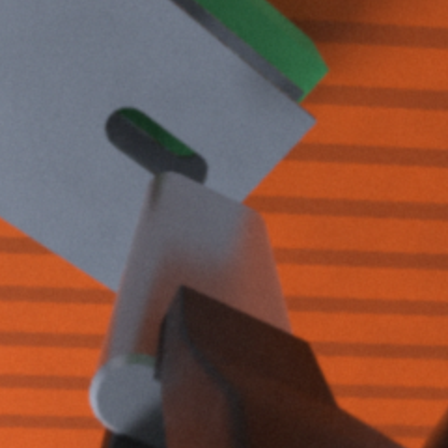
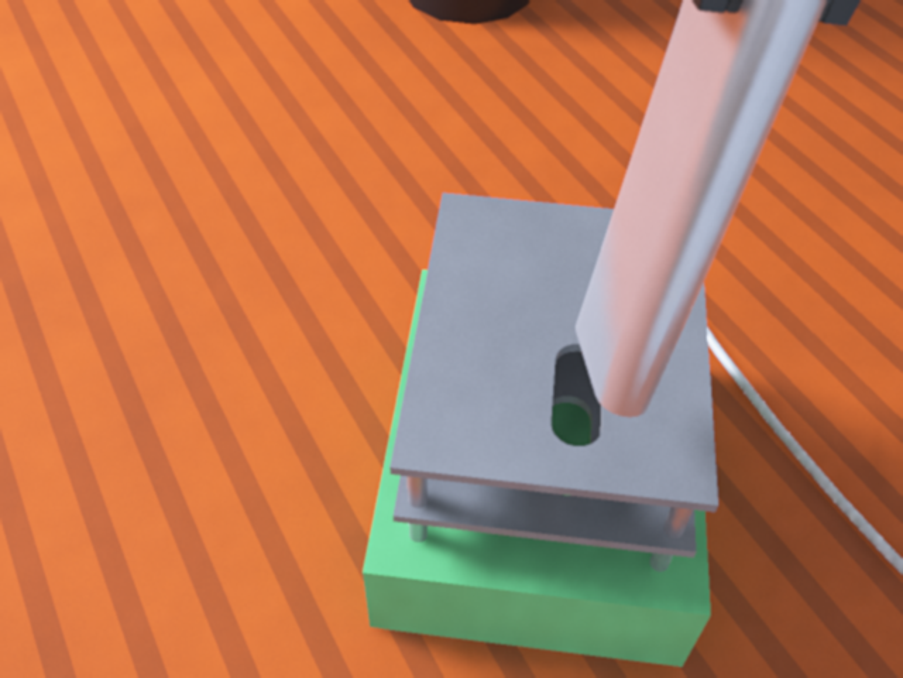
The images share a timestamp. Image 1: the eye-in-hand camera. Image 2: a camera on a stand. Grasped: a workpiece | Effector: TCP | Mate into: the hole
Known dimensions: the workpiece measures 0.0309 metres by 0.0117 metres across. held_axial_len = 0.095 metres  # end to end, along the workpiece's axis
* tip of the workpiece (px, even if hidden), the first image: (206, 212)
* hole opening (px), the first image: (157, 151)
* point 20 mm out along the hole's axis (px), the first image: (155, 182)
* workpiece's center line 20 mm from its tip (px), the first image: (206, 238)
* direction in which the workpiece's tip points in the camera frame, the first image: [0.00, -0.30, 0.95]
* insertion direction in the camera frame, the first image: [-0.03, -0.47, 0.88]
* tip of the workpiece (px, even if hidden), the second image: (610, 366)
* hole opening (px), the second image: (578, 393)
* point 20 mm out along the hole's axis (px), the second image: (588, 342)
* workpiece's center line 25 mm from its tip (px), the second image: (643, 278)
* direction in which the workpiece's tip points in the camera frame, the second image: [-0.15, 0.72, 0.68]
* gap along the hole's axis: 2.71 cm
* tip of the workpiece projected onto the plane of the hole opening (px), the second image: (593, 435)
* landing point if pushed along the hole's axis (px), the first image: (202, 166)

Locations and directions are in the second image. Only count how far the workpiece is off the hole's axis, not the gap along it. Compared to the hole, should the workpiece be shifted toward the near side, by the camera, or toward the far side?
Toward the far side, 11.4 mm.

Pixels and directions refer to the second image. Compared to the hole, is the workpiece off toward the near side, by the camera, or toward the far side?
Toward the near side, 11.4 mm.

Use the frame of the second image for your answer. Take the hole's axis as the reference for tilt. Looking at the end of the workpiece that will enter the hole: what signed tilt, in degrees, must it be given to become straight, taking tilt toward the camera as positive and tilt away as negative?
-9°

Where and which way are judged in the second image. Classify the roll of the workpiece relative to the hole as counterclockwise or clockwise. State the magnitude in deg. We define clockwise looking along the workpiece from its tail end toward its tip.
13° counterclockwise

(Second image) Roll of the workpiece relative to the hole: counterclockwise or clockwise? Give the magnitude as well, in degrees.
13° counterclockwise

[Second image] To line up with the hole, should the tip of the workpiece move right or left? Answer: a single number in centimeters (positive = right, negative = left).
-0.59

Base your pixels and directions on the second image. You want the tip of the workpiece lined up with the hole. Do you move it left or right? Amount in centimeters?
0.59 cm left

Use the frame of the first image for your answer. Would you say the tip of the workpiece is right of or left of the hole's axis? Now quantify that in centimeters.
1.21 cm right
